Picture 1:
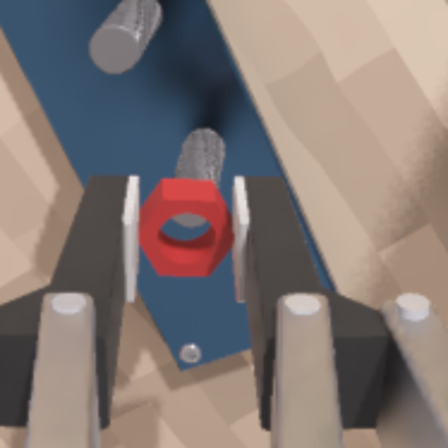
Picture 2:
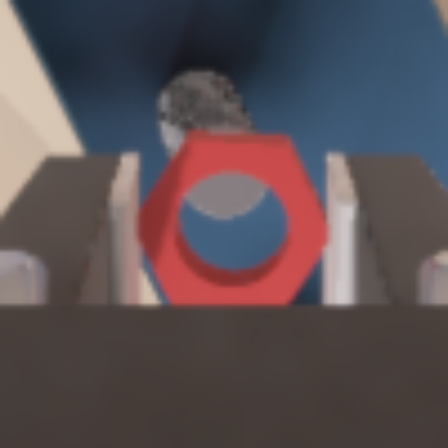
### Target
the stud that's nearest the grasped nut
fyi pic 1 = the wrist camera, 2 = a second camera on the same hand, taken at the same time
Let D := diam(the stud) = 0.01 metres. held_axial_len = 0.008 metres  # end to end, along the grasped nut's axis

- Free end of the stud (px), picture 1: (190,205)
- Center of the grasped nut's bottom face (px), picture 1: (184,216)
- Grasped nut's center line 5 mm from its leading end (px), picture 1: (185,229)
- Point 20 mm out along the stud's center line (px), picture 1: (179,250)
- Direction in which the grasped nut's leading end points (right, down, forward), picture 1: [-0.05, -0.47, 0.88]
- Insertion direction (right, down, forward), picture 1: [0.09, -0.39, 0.92]
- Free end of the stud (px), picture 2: (225,171)
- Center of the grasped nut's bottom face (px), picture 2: (235,215)
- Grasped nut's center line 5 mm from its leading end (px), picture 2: (233,224)
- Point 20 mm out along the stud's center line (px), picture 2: (246,220)
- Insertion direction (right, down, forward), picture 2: [-0.10, -0.27, 0.96]
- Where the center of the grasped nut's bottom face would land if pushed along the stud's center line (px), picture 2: (225,192)
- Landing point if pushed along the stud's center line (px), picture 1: (189,196)
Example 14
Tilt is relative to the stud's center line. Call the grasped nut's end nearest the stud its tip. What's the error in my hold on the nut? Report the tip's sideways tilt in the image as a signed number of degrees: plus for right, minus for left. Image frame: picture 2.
8.0°
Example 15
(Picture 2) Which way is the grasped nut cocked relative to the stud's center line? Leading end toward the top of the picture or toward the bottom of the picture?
Down
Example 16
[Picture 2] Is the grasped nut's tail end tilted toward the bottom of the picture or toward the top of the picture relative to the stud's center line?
Up
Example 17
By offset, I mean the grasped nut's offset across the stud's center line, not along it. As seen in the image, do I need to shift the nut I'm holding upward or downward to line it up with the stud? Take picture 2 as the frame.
upward
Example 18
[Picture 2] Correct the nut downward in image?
No
